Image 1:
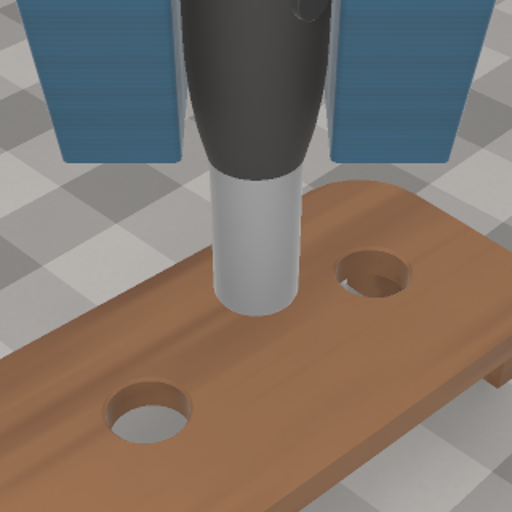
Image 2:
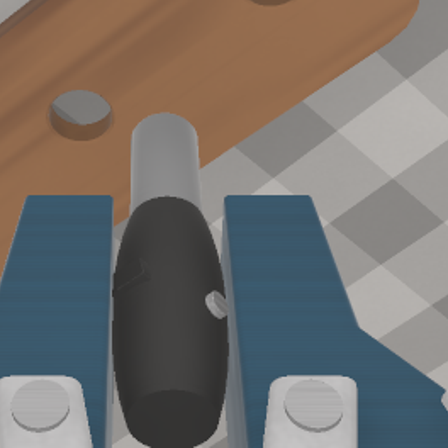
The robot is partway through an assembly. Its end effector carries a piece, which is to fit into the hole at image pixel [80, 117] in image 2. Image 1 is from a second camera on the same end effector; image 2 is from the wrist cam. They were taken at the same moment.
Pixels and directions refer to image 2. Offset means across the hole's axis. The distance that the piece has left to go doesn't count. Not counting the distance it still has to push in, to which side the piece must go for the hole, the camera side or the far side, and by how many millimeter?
To the far side, 6 mm.

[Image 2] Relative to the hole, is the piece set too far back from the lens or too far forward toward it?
Too far forward toward the lens, 6 mm.

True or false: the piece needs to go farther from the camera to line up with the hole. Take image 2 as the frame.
True

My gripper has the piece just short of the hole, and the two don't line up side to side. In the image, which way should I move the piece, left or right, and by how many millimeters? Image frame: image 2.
Left, 11 mm

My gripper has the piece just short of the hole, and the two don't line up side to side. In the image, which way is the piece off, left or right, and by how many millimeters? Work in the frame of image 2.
Right, 11 mm

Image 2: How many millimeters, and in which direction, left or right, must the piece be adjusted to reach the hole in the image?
11 mm, left
